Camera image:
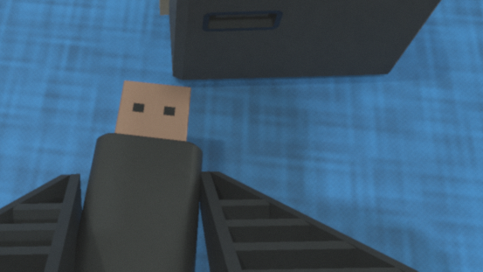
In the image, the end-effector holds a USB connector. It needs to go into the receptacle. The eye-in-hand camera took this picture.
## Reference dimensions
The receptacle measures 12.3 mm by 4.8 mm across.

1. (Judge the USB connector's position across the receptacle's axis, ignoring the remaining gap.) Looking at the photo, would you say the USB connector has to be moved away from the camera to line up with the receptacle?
No
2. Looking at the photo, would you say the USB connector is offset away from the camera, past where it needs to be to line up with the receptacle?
Yes
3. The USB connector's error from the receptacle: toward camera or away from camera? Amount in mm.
Away from camera, 1.3 mm.
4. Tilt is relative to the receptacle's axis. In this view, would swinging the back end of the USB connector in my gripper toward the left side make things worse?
Yes
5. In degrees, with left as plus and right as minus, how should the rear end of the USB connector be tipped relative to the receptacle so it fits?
-7°
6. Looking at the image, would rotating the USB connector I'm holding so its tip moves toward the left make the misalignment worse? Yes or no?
No
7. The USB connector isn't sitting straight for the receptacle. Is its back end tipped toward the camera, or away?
Toward
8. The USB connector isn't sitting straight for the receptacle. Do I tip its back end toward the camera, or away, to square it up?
Away
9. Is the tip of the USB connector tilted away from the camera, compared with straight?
Yes
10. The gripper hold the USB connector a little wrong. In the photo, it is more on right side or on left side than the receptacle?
Left side
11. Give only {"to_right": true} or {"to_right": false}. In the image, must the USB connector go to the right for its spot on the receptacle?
{"to_right": true}
